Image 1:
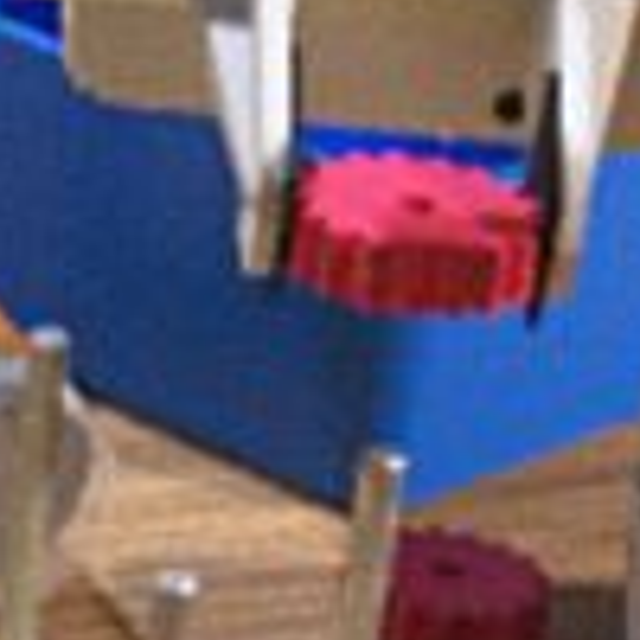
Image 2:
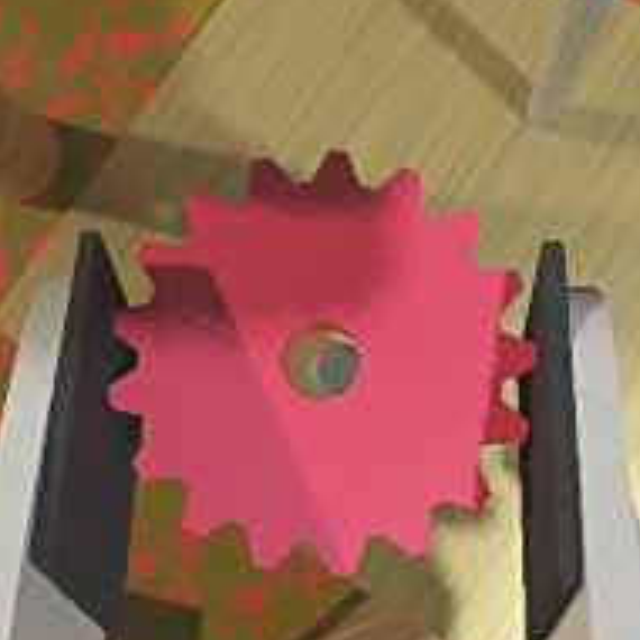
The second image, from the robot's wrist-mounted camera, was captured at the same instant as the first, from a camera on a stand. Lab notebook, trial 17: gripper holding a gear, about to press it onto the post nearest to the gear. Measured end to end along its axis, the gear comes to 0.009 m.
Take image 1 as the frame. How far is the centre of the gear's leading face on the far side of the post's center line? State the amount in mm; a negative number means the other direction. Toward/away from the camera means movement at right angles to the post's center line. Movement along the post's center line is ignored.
1
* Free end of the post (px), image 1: (384, 454)
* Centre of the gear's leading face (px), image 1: (407, 268)
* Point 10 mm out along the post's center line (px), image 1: (396, 380)
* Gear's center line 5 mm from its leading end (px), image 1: (413, 230)
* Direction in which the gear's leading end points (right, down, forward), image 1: [-0.10, 0.86, 0.51]
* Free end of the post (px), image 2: (338, 368)
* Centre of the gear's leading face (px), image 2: (327, 367)
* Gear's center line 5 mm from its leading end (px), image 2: (323, 363)
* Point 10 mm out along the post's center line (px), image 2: (331, 363)
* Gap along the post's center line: 25 mm
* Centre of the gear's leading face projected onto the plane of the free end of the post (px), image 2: (343, 378)
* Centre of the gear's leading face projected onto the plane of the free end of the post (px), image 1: (379, 450)
